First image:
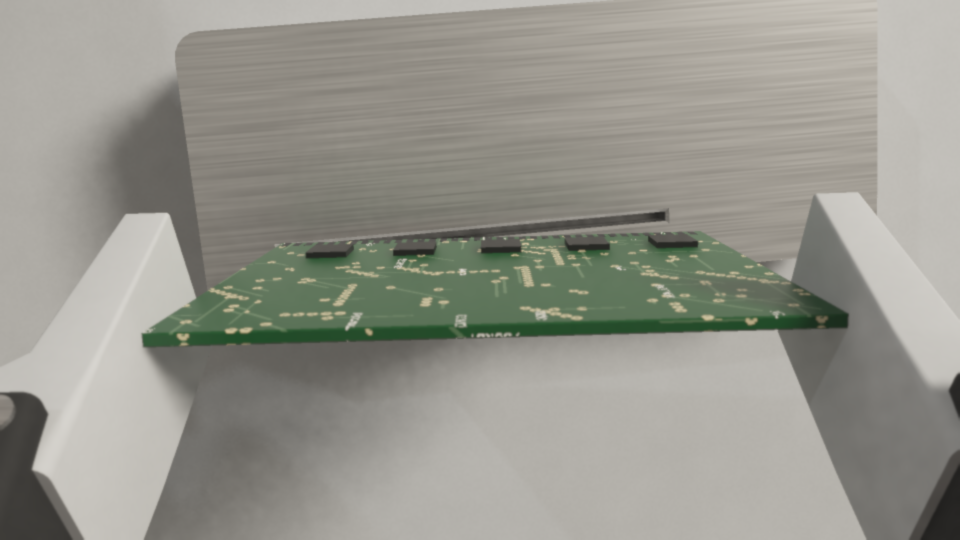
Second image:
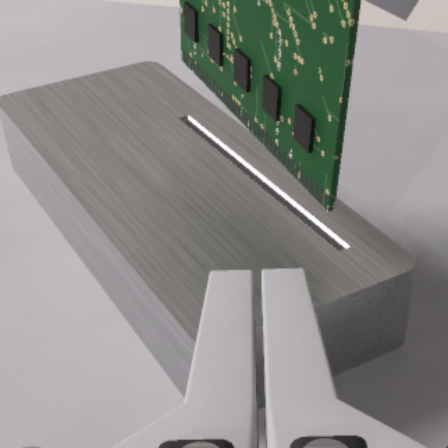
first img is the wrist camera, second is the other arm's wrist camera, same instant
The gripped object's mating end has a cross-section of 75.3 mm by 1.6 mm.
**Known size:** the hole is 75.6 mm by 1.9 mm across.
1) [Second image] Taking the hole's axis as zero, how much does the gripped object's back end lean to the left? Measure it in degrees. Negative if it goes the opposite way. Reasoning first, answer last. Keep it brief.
Leading end at (248, 126)
20 mm back along its center line: (251, 46)
If it were straight, that would be at (246, 43)
The difference has a component of 4.6 px to the right
At about 4.5 px/mm, that's 4.6 / 4.5 = 1.0 mm
Its back end leans asin(1.0 / 20) = 3° that way, so its leading end points to the left
So: -3
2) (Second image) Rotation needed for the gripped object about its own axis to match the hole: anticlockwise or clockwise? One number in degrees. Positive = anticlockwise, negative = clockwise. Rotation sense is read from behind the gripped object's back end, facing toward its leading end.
3
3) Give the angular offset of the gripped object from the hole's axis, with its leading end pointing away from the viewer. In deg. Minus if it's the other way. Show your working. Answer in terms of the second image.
If it were straight, the gripped object would be seen about 64° from end-on
It's seen about 60° from end-on
Its back end leans 64 - 60 = 4° toward the viewer, so its leading end points away from the viewer
So: 4
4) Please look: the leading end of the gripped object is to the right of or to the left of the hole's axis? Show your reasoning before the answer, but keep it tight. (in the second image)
Leading end at (248, 126), hole at (253, 174)
Gap along the axis ≈ 11.9 mm
Pushed straight in, it lands at (249, 171)
Its miss has a component of 3.7 px to the left
Scale that way ≈ 4.04 px/mm
Offset = 3.7 / 4.04 = 0.9 mm
So: Left
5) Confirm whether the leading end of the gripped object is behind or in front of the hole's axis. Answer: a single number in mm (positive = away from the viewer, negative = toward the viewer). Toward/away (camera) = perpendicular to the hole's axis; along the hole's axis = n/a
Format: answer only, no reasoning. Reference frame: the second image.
1.6
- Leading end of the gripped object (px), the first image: (490, 241)
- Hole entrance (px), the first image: (475, 233)
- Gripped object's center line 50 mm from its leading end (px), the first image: (492, 303)
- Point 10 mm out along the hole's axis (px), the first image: (479, 240)
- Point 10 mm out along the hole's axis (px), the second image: (252, 137)
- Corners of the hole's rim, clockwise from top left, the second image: (183, 120), (189, 118), (342, 243), (335, 246)
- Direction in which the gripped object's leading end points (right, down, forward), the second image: [-0.03, 0.71, 0.70]
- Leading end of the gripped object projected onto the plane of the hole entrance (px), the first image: (484, 233)
